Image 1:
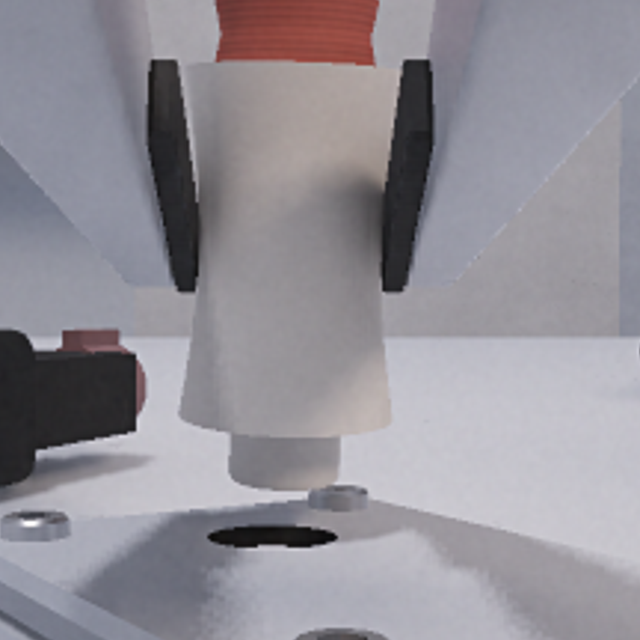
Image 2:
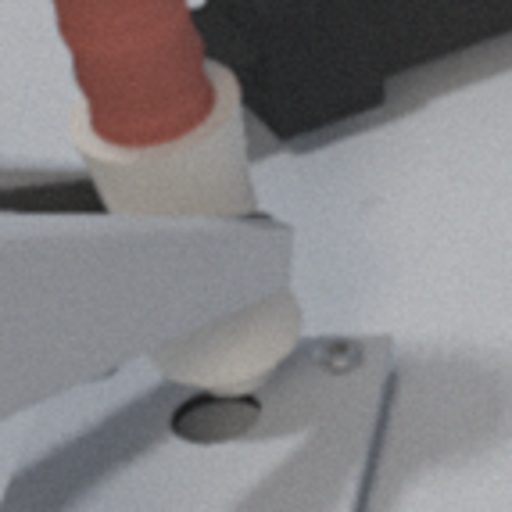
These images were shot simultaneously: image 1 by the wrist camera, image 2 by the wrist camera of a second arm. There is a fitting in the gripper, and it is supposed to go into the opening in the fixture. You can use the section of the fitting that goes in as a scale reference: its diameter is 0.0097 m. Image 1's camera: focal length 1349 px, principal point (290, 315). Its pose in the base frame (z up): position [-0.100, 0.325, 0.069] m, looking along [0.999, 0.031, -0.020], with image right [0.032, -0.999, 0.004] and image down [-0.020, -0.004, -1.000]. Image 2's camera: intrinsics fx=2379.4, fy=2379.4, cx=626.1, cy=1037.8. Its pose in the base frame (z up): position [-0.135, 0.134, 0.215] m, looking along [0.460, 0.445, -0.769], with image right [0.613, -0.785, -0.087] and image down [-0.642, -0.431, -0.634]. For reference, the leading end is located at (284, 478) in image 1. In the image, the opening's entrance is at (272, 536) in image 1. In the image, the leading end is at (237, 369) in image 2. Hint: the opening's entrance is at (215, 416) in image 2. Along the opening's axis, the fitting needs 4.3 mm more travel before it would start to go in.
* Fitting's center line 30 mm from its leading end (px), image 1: (293, 130)
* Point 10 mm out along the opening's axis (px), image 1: (273, 417)
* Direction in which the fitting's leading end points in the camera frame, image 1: [-0.03, 0.99, 0.11]
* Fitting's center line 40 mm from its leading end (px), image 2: (139, 66)
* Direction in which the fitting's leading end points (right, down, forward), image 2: [0.12, 0.56, 0.82]
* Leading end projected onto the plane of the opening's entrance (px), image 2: (244, 400)
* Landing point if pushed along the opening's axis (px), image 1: (283, 528)

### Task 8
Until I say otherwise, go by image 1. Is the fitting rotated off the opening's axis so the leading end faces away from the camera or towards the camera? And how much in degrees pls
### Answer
Away, 5°

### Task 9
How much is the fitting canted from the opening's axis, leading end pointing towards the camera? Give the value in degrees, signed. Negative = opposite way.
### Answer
-5

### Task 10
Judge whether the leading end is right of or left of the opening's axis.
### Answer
Right

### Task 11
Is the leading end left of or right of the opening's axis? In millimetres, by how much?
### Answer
Right, 1 mm

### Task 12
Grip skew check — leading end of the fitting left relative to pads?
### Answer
Yes

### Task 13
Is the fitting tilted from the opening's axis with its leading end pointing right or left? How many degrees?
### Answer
Left, 1°

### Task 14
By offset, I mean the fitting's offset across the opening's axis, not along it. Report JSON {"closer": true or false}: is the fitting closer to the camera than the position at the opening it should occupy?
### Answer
{"closer": false}
